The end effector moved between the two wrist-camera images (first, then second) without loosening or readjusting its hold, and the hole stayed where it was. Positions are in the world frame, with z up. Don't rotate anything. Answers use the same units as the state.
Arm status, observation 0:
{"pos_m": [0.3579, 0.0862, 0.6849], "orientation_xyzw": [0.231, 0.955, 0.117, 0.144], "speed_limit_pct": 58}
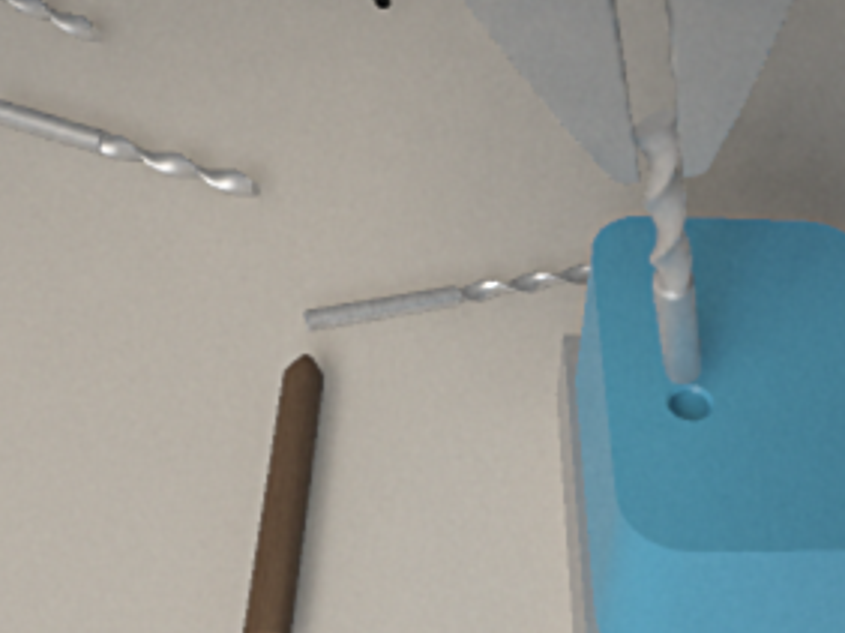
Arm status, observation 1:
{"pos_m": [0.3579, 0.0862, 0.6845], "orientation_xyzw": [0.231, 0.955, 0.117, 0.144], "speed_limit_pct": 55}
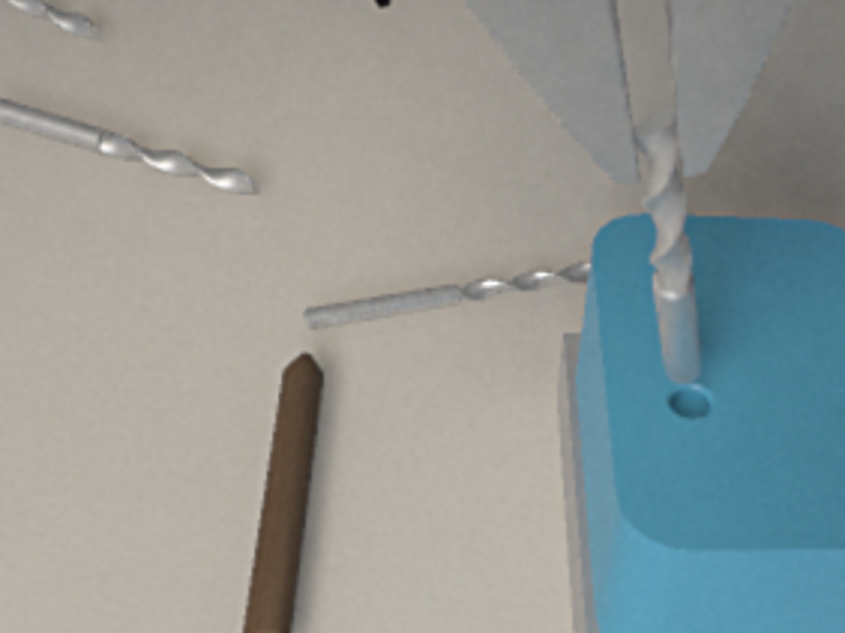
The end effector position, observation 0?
[0.3579, 0.0862, 0.6849]
